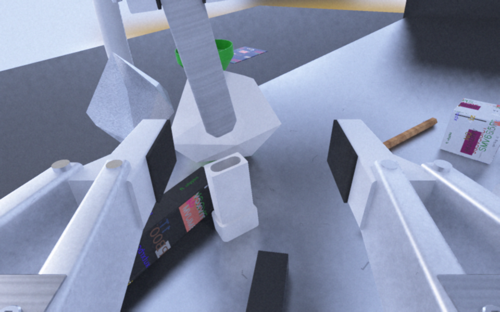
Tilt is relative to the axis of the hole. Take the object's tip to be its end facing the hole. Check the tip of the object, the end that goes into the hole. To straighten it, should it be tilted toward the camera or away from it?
Away from it
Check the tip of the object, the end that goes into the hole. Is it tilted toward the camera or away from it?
Toward the camera
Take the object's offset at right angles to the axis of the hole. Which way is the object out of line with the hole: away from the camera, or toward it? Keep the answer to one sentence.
It is out of line toward the camera.
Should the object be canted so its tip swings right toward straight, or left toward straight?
Left
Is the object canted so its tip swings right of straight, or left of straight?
Right
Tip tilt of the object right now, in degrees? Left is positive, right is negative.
-6.7°
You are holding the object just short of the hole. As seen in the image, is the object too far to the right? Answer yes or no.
Yes
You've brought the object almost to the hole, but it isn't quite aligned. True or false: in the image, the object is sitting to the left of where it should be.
False
